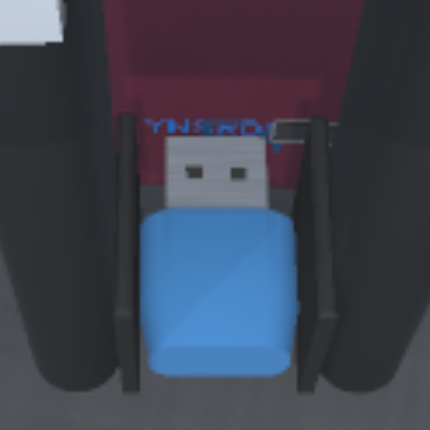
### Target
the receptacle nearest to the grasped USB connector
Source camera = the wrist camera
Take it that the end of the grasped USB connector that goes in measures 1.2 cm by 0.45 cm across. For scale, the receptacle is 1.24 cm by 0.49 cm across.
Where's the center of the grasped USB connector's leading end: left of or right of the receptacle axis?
Left
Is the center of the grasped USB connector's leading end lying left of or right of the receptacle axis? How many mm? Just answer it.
Left, 13 mm
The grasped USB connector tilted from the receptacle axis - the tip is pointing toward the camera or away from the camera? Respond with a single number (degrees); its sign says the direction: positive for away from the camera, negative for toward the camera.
7
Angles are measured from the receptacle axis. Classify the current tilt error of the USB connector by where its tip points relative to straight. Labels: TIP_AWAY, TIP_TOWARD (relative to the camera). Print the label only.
TIP_AWAY
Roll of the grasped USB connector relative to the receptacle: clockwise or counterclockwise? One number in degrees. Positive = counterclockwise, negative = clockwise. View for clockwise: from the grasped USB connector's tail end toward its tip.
1
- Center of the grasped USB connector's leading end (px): (215, 145)
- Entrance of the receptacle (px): (324, 133)
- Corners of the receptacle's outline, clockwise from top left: (276, 121), (377, 125), (371, 145), (272, 141)
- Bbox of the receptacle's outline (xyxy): [272, 121, 377, 145]
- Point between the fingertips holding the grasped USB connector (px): (217, 301)
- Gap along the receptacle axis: 2 mm
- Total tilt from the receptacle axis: 7°
